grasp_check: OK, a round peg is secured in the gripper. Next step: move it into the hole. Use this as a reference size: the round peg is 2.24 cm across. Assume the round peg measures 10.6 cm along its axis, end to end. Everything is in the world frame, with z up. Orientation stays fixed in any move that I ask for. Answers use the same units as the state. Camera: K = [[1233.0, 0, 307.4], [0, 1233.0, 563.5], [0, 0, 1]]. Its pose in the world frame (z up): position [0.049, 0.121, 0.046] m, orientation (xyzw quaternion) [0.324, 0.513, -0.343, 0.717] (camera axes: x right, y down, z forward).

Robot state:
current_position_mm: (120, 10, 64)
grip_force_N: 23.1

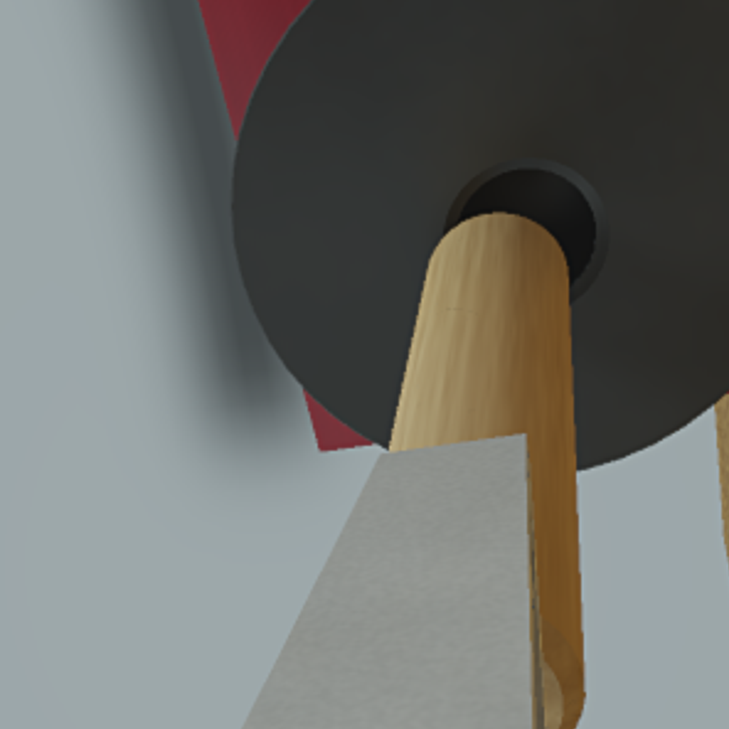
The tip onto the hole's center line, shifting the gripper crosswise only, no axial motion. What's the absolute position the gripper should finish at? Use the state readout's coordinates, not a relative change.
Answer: (117, 10, 59)
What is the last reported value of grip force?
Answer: 23.1 N
